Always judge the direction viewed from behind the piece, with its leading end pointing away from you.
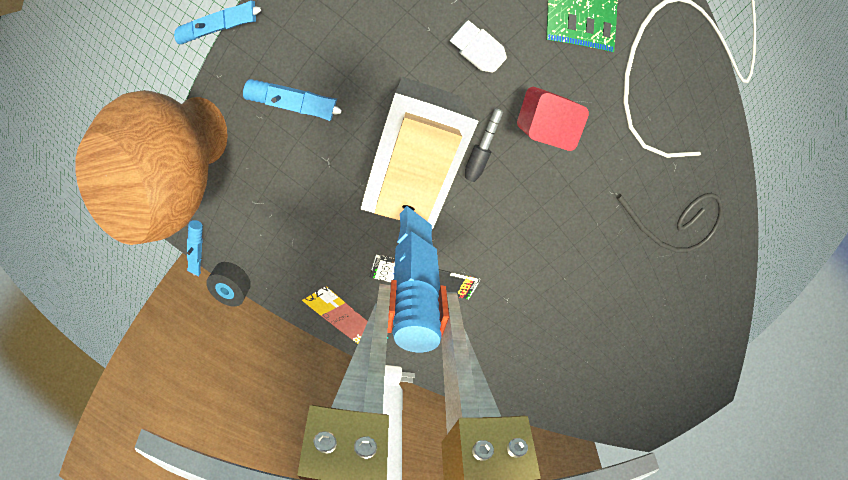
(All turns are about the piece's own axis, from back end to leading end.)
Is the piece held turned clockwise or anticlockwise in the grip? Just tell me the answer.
Clockwise

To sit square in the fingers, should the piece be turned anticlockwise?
Yes
